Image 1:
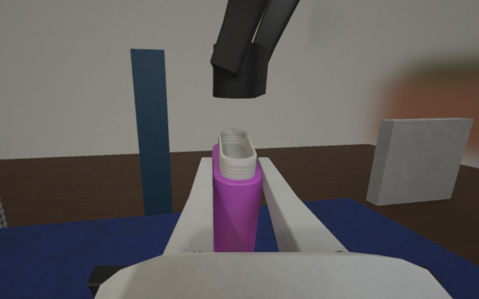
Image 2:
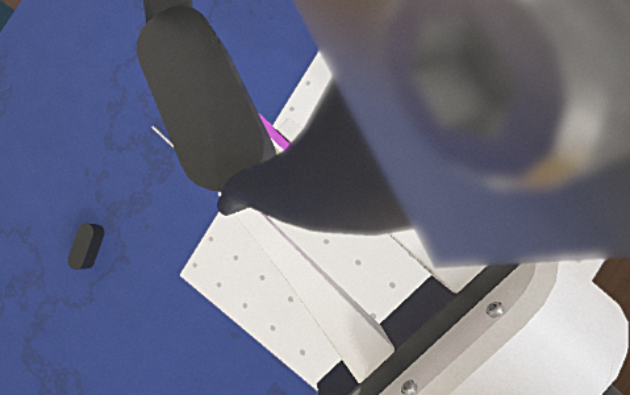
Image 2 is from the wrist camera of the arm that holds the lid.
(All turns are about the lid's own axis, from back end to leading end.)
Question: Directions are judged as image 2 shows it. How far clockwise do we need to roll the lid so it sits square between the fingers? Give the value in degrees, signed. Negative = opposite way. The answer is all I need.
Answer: 2
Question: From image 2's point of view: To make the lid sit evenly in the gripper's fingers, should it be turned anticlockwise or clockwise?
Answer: Clockwise
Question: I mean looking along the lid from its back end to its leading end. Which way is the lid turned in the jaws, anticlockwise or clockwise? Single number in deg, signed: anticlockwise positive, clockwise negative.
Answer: 2
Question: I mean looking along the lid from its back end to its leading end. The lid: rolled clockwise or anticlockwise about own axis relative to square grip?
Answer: Anticlockwise
